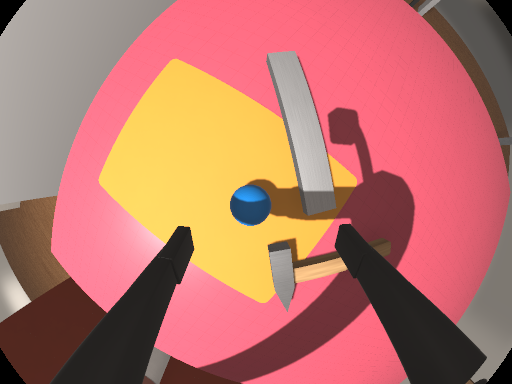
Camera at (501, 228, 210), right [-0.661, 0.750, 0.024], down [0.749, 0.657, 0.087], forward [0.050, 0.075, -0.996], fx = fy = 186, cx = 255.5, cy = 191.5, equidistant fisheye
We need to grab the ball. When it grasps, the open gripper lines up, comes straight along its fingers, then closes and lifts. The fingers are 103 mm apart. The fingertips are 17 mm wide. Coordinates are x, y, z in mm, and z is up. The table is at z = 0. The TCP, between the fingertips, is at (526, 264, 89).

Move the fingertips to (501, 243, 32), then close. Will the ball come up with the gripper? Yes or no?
No

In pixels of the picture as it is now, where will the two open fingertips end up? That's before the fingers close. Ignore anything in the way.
(210, 186) and (315, 186)

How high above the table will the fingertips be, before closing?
32 mm

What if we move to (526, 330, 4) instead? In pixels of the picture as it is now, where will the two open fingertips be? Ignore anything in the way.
(259, 250) and (339, 245)

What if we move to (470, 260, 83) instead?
(241, 174) and (372, 176)

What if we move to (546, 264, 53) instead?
(192, 240) and (305, 240)

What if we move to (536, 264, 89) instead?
(184, 248) and (327, 246)

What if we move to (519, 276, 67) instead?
(217, 232) and (339, 229)

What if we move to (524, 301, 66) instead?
(238, 256) and (351, 249)

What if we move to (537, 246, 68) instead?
(177, 225) and (303, 225)

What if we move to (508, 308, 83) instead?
(257, 256) and (376, 246)
